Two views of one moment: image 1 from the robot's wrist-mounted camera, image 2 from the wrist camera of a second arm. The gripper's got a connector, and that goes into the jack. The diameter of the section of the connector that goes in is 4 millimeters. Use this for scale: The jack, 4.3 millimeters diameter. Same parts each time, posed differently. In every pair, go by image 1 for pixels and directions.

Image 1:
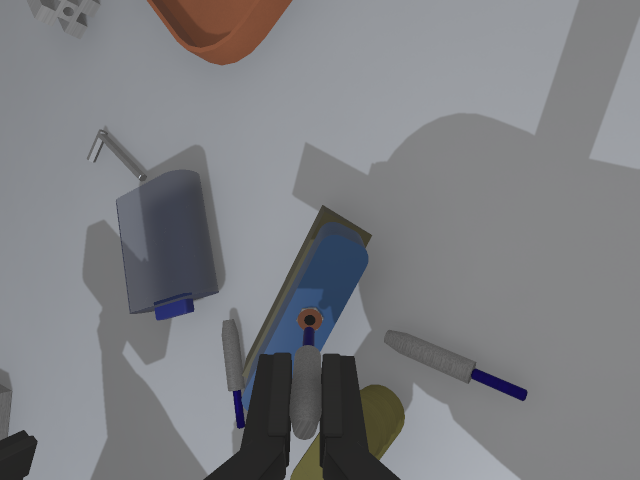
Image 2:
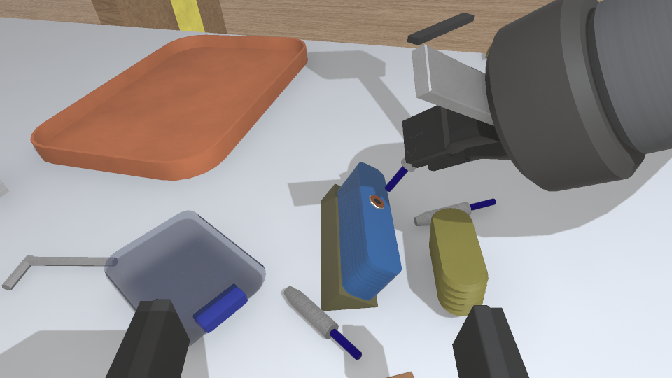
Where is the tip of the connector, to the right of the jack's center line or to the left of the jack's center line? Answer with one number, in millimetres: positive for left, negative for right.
0
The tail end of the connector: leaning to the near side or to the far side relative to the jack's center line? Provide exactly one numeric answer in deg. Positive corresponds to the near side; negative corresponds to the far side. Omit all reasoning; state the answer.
0.0
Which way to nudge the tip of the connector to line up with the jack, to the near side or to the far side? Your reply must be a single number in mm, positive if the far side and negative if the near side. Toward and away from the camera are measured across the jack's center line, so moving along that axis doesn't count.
0
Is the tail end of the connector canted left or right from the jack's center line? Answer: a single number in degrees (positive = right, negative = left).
0.0
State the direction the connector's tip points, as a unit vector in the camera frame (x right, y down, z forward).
[0.00, -0.24, 0.97]

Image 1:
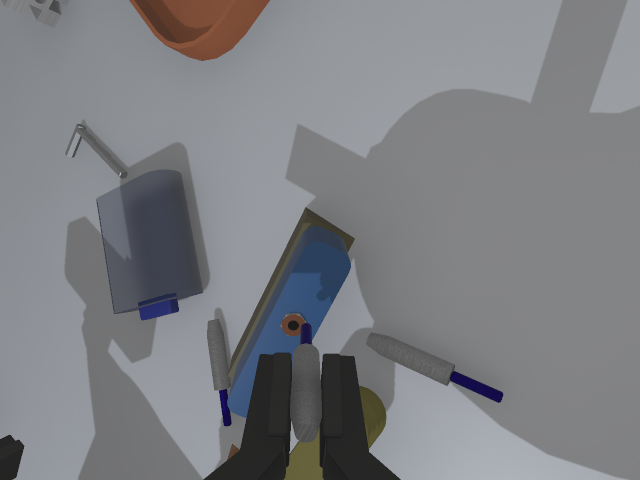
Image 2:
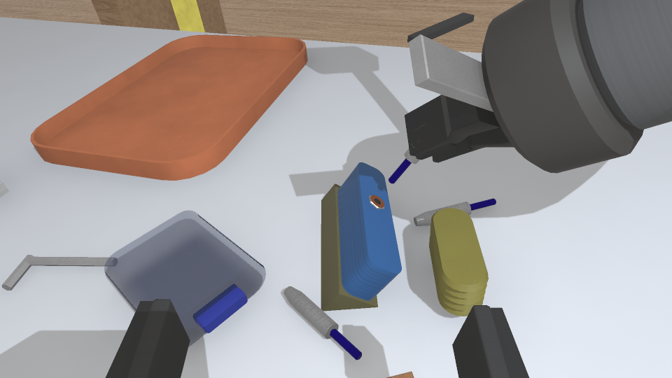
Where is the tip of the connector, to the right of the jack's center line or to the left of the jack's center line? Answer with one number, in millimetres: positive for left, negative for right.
-5
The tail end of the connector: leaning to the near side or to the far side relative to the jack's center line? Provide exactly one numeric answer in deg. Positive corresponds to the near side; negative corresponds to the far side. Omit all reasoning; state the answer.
-0.1
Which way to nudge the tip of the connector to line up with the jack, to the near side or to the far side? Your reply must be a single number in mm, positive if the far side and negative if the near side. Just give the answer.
5
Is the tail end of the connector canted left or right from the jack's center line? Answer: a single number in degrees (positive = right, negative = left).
-0.2
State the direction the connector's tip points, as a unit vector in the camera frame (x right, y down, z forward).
[-0.03, -0.29, 0.96]

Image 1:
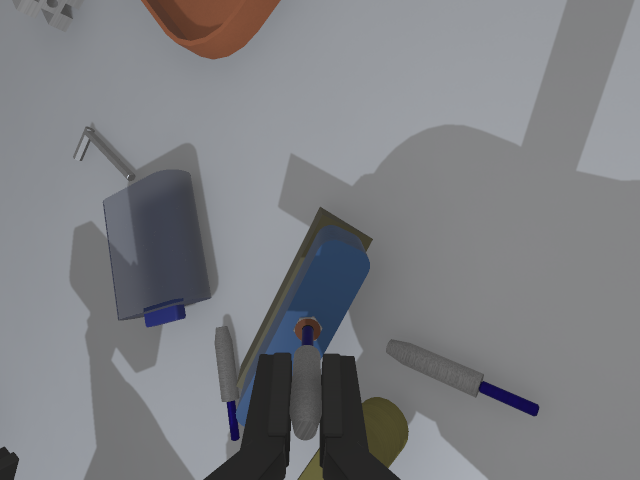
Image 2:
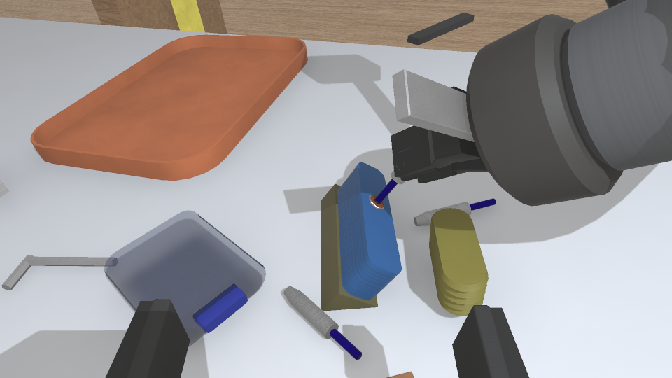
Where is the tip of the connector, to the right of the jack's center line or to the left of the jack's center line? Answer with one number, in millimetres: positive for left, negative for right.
0
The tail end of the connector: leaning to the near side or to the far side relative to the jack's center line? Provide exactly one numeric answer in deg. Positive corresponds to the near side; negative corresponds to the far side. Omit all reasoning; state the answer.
0.0
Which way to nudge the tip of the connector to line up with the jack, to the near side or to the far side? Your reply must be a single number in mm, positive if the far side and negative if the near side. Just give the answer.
0
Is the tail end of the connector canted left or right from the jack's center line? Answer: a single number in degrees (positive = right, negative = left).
0.0
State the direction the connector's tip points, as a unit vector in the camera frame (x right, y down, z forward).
[-0.02, -0.25, 0.97]

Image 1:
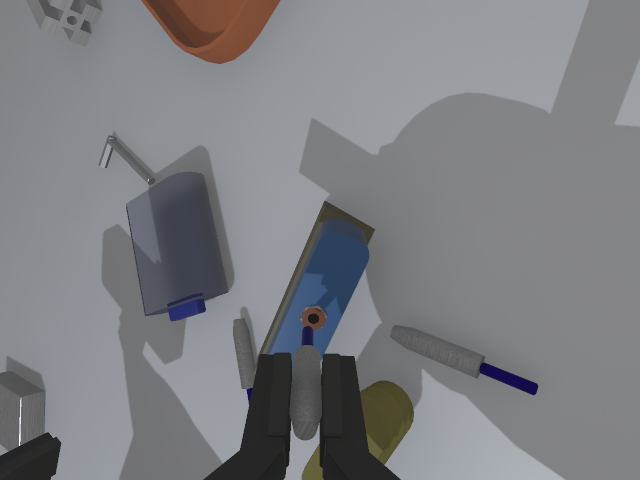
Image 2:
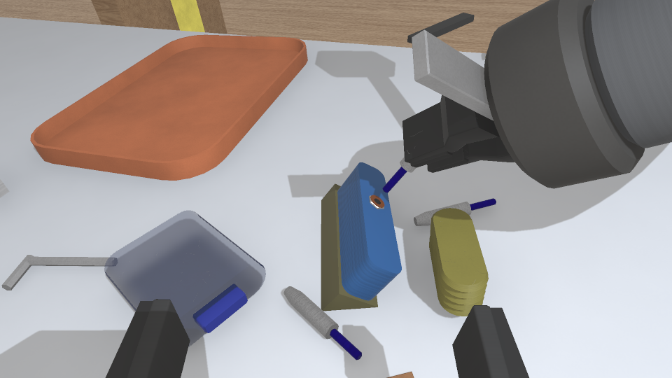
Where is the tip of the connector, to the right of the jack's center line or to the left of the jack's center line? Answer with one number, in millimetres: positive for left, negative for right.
1
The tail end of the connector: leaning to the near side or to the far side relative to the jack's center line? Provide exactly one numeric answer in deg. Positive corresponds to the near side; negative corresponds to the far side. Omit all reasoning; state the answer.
1.5
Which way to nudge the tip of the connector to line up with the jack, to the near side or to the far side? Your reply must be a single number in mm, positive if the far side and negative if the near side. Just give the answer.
-1
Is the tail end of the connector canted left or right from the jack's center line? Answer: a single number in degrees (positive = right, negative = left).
3.1
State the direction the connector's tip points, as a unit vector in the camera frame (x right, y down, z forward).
[-0.02, -0.25, 0.97]

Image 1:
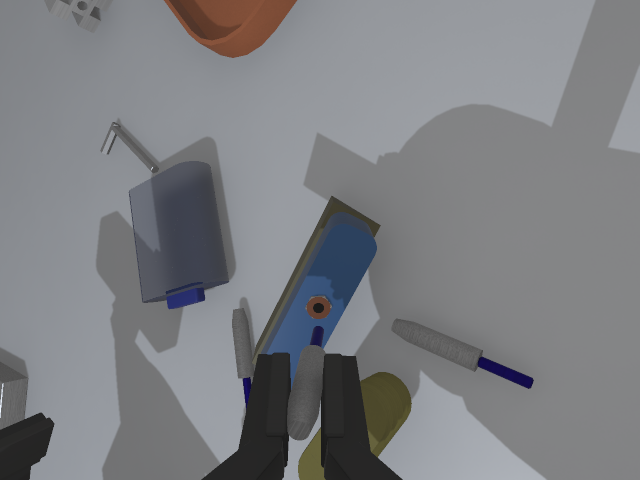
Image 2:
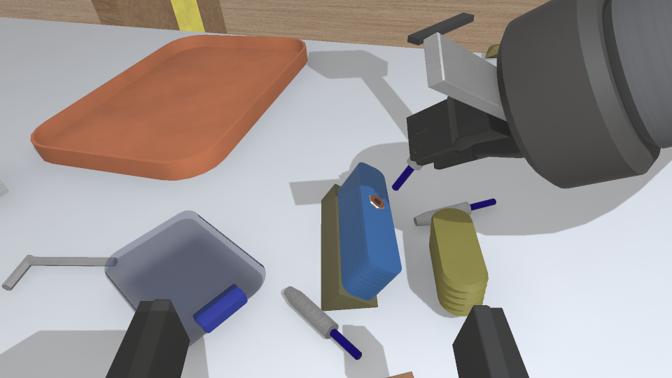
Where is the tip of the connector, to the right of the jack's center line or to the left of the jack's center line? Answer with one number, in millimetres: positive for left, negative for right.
0
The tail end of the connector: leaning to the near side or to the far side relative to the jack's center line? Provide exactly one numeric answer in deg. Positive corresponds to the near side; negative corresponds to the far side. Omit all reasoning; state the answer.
-0.4
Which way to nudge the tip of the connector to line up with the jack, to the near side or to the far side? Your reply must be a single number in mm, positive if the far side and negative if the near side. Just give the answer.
-3
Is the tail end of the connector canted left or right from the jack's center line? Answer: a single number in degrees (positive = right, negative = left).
-4.0
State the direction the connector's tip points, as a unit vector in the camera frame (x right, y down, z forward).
[0.09, -0.25, 0.96]
